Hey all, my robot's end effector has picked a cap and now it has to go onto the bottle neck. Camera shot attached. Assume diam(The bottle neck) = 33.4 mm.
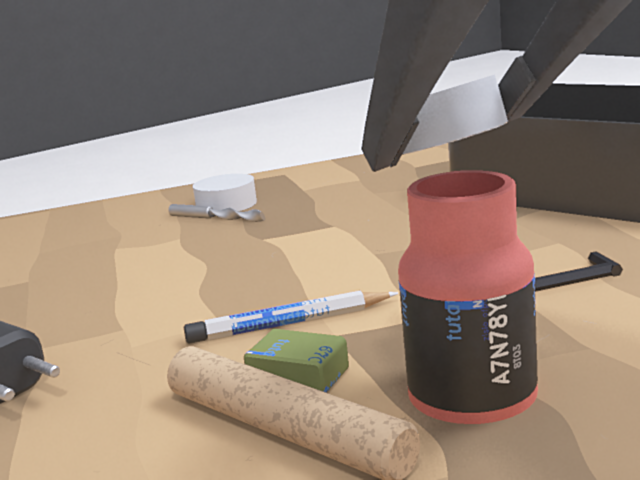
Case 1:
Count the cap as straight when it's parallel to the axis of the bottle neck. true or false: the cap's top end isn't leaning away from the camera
false

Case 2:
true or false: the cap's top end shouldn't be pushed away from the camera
true

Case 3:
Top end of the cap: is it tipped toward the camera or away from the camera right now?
away

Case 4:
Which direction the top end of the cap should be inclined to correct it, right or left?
It should be inclined to the right.

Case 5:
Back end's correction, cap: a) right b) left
a

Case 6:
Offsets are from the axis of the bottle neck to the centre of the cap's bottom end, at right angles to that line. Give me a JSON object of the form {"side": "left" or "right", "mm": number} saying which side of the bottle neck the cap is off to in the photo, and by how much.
{"side": "left", "mm": 2.7}

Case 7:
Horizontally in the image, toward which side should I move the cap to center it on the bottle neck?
The right.

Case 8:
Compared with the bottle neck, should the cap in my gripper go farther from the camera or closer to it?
It should go closer to the camera.

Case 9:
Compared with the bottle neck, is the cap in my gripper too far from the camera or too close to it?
It's too far from the camera.

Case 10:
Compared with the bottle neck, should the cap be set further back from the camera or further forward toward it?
Further forward
